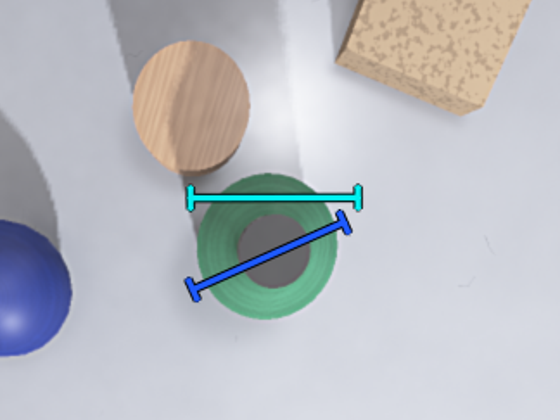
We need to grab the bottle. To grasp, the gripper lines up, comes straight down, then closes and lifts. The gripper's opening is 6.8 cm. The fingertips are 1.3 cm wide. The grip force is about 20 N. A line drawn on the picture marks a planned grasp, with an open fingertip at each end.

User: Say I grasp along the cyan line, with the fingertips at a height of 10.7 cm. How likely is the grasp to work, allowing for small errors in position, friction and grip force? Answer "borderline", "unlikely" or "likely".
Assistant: unlikely
